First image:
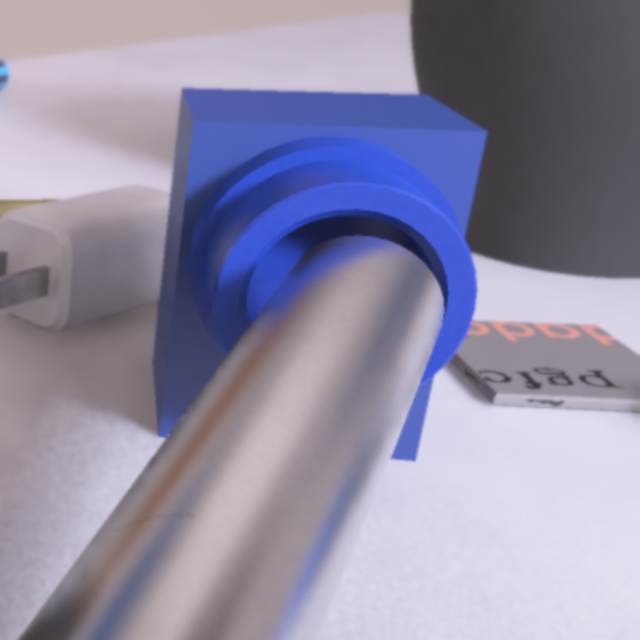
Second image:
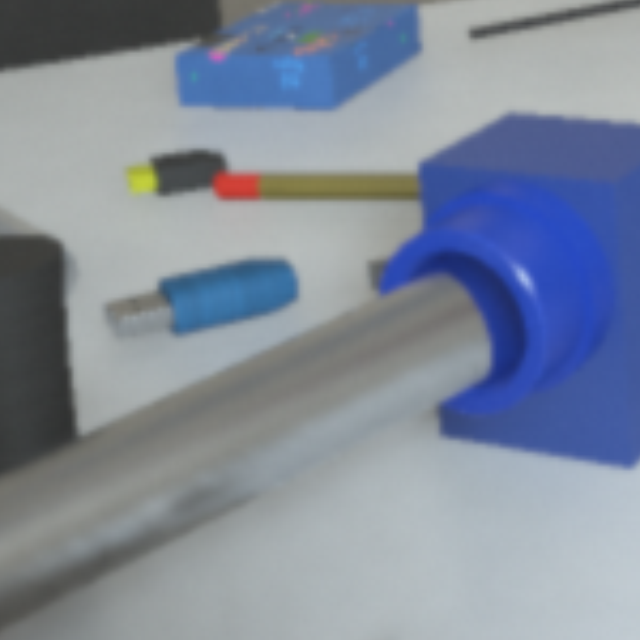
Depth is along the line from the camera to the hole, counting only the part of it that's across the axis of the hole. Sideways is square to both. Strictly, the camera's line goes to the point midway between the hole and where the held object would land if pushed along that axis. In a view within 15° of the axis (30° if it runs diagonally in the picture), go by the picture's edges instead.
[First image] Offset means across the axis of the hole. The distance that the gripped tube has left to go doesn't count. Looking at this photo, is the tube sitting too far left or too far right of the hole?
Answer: It's sitting too far right.

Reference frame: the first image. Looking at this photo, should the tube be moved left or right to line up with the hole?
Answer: It should be moved left.

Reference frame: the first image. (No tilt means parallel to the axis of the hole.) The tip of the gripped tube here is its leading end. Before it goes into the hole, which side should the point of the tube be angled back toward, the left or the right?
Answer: It should be angled back toward the left.
